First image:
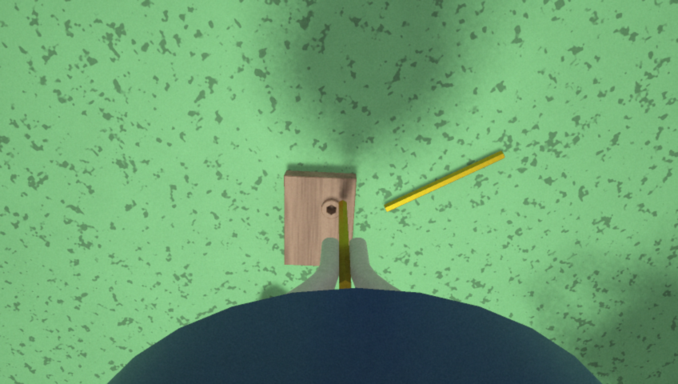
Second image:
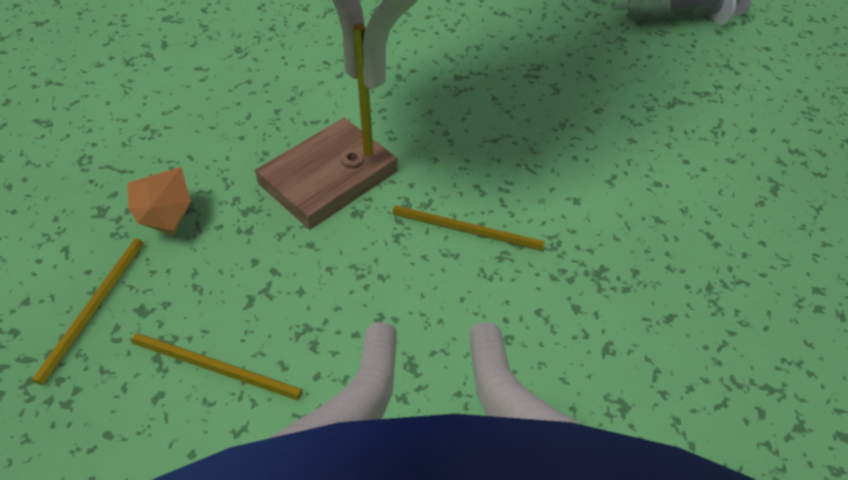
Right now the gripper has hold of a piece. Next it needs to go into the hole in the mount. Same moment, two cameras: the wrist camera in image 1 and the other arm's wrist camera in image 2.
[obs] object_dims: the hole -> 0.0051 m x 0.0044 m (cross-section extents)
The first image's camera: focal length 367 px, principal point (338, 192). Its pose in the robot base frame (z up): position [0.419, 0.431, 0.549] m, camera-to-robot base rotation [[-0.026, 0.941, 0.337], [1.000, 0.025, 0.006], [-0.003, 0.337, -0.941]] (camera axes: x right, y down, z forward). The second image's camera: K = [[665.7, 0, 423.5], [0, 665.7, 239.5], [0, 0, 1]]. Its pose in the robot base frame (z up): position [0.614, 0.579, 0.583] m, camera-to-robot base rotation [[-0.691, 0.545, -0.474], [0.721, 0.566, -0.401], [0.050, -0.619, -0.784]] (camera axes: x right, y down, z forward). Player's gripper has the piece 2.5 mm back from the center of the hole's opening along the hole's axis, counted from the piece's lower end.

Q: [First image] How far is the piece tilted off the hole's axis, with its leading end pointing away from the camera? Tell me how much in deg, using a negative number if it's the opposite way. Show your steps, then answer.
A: Leading end at (342, 203)
50 mm back along its center line: (344, 265)
If it were straight, that would be at (343, 258)
The difference has a component of 7.2 px farther from the camera
At about 2.6 px/mm, that's 7.2 / 2.6 = 2.8 mm
Its rear end leans asin(2.8 / 50) = 3° that way, so its leading end points closer to the camera
Final answer: -3
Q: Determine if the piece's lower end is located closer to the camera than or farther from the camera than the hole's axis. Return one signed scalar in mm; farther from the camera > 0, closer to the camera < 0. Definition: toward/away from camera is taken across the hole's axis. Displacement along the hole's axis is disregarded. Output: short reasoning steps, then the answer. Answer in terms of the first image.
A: The first image: leading end at (342, 203), hole at (331, 209)
The second image: leading end at (368, 153), hole at (352, 156)
Let g be the gap along the axis, d the offset away from the first image's camera, and s the offset to the right in the first image
s ≈ 5.3 mm
In the first image it looks -3.1 mm out along the axis: 0.38 g + 0.92 d - 0.04 s = -3.1
In the second image it looks 0.9 mm out along the axis: 0.71 g - 0.46 d - 0.53 s = 0.9
Solving: g = 2.5 mm, d = -4.2 mm
Final answer: -4.2
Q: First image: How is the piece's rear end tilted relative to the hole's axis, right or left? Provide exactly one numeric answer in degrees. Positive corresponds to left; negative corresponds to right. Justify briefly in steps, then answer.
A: Leading end at (342, 203)
50 mm back along its center line: (344, 265)
If it were straight, that would be at (343, 258)
The difference has a component of 1.1 px right
At about 2.96 px/mm, that's 1.1 / 2.96 = 0.4 mm
Its rear end leans asin(0.4 / 50) = 0° that way
Final answer: 0
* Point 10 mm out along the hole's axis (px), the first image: (330, 218)
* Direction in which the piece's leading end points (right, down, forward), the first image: [0.00, -0.39, 0.92]
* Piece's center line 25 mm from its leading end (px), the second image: (365, 107)
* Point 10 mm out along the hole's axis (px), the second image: (351, 138)
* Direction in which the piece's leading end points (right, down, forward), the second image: [-0.02, 0.58, 0.81]
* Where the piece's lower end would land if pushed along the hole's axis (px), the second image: (368, 157)
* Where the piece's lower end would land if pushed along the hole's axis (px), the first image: (342, 201)
